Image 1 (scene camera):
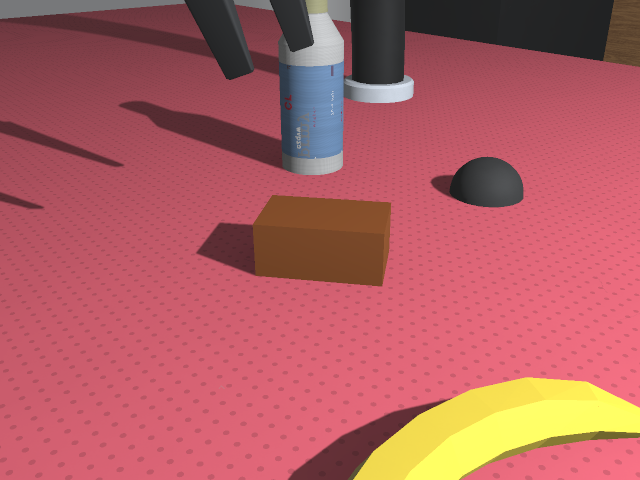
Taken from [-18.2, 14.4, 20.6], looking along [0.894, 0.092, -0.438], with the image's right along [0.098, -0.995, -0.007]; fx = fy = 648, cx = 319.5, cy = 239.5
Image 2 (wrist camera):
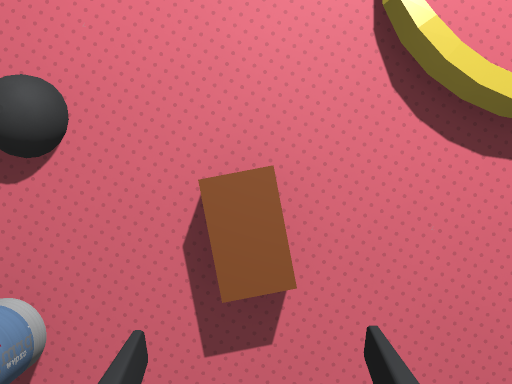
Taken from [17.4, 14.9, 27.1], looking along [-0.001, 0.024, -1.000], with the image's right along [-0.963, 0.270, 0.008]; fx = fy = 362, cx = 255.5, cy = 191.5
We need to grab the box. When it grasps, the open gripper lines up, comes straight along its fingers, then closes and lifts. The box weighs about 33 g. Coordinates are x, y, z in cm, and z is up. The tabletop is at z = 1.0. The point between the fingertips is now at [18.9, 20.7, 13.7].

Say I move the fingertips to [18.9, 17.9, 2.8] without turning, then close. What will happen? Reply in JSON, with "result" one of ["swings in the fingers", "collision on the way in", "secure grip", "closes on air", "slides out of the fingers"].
{"result": "secure grip"}
